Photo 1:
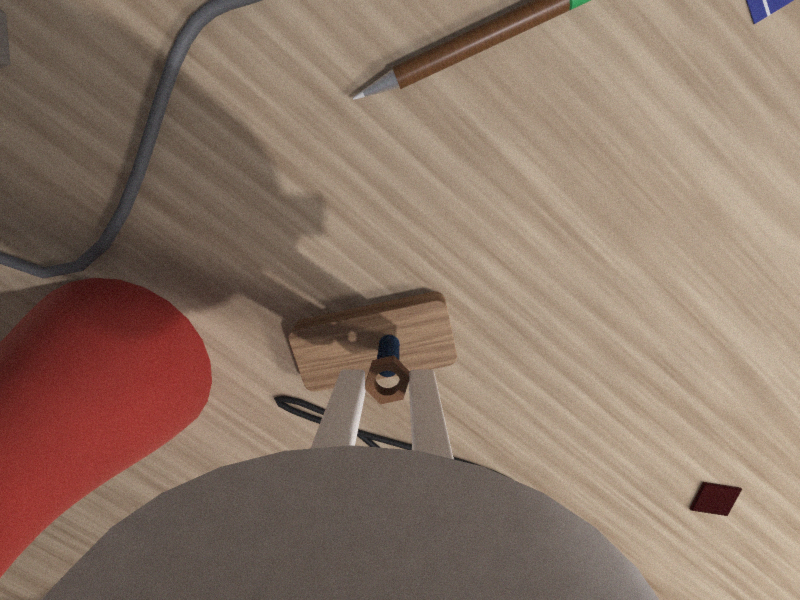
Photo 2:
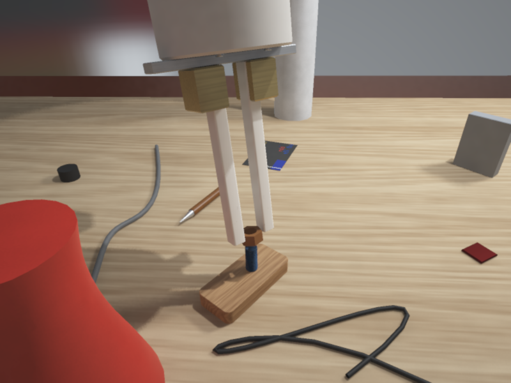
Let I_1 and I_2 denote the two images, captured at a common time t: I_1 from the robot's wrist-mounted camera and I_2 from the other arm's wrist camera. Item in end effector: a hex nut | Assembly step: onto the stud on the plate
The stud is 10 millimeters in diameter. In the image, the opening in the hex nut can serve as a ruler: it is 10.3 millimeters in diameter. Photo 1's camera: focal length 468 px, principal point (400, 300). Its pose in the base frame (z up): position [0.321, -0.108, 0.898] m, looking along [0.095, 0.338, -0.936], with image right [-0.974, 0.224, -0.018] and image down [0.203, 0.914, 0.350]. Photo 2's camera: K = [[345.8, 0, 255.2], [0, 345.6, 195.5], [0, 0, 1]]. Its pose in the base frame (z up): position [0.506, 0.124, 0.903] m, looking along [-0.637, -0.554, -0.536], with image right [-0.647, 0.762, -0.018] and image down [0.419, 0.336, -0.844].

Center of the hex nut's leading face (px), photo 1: (387, 376)
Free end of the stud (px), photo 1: (387, 367)
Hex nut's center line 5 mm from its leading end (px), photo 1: (387, 380)
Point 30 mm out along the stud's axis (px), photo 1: (383, 407)
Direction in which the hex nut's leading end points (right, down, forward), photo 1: [0.00, -0.17, 0.99]
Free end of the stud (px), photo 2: (251, 246)
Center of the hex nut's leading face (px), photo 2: (251, 240)
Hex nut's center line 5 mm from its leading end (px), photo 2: (250, 235)
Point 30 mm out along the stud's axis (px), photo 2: (250, 215)
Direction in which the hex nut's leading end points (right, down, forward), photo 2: [0.11, 0.91, 0.39]
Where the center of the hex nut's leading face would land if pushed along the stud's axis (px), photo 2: (251, 246)
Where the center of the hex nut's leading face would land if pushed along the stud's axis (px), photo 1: (388, 368)
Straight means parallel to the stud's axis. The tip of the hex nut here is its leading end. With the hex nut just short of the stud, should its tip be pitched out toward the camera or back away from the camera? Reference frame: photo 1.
Out toward the camera
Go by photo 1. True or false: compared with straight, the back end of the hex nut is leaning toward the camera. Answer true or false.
true
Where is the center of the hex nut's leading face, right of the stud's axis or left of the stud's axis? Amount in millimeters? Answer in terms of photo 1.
0 mm
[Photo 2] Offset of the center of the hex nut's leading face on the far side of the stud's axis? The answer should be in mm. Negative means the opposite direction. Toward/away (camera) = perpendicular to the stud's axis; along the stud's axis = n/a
0
